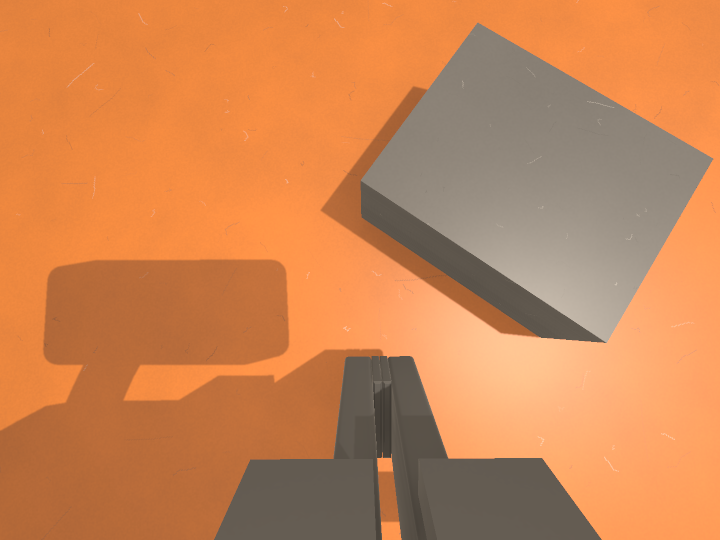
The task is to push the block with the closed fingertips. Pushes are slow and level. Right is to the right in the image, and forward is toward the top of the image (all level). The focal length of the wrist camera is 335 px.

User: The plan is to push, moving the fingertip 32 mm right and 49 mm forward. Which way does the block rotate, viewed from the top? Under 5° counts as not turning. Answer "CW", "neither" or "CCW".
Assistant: neither

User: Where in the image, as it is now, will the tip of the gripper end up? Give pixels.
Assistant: [481, 226]
